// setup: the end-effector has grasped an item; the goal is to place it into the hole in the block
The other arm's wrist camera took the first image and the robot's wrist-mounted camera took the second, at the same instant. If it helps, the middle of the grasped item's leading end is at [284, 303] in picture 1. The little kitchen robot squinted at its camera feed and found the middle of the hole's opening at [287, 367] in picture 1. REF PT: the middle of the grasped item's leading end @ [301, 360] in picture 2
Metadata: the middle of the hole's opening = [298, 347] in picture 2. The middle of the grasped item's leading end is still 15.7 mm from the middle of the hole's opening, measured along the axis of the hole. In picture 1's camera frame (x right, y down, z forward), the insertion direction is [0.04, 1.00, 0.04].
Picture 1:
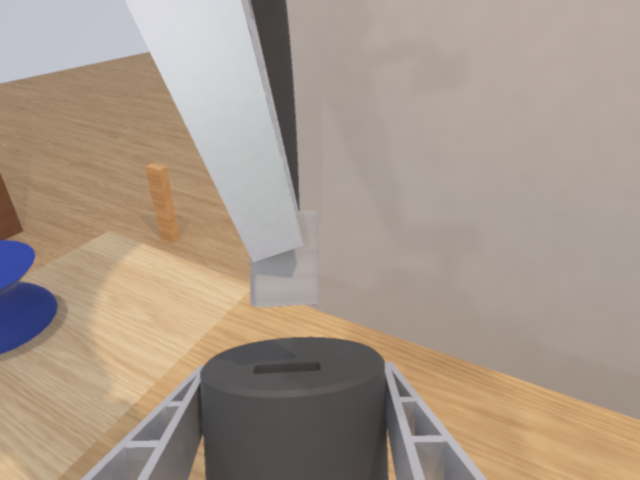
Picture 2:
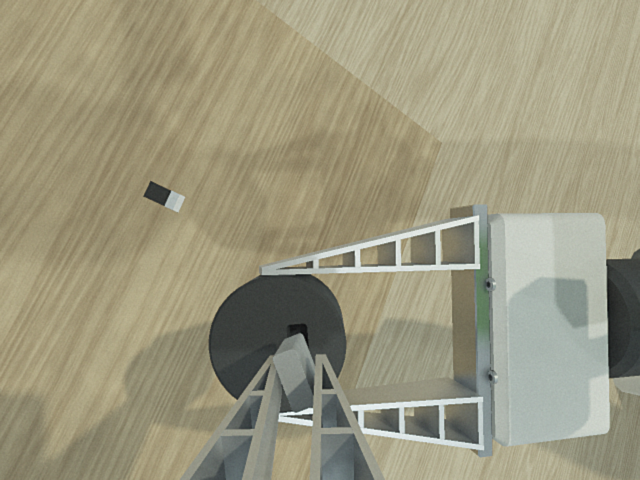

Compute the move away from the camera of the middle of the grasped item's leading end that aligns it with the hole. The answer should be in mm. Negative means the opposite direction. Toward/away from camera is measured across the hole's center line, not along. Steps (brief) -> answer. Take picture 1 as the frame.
Picture 1: leading end at [284, 303], hole at [287, 367]
Picture 2: leading end at [301, 360], hole at [298, 347]
Let g be the gap along the axis, d the offset away from picture 1's camera, and s the offset to the right in picture 1
s ≈ 0.0 mm
In picture 1 it looks 14.4 mm out along the axis: 0.95 g + 0.3 d = 14.4
In picture 2 it looks 1.8 mm across the axis (right is positive): -0.93 d - 0.37 s = 1.8
Solving: g = 15.8 mm, d = -1.9 mm
=> 1.9

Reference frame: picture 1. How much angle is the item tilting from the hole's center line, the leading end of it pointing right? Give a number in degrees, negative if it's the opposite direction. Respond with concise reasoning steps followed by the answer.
Leading end at [284, 303]
10 mm back along its center line: [284, 261]
If it were straight, that would be at [282, 261]
The difference has a component of 1.6 px right
At about 4.3 px/mm, that's 1.6 / 4.3 = 0.4 mm
Its back end leans asin(0.4 / 10) = 2° that way, so its leading end points left
=> -2

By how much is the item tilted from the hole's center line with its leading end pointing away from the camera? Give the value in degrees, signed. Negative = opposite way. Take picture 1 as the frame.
-1

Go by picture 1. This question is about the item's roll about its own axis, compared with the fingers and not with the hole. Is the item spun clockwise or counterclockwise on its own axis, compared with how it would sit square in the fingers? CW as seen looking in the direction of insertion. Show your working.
Across its leading end, its midline runs from [251, 305] to [315, 302]
Square in the fingers, that would run from [251, 304] to [317, 303]
So it's rolled about 20° counterclockwise
=> counterclockwise

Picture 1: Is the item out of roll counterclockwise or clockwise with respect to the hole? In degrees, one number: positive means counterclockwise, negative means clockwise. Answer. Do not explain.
17

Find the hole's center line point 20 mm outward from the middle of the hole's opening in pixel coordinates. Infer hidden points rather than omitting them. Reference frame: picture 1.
[283, 284]

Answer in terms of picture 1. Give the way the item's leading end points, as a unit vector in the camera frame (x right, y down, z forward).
[0.00, 1.00, 0.02]

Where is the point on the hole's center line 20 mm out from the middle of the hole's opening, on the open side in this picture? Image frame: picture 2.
[293, 365]

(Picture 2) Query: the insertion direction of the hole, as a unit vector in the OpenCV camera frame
[0.02, -0.01, 1.00]

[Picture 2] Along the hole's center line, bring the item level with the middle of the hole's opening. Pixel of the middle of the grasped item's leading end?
[304, 347]

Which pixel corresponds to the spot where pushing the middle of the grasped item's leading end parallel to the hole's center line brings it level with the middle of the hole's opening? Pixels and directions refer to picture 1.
[287, 370]
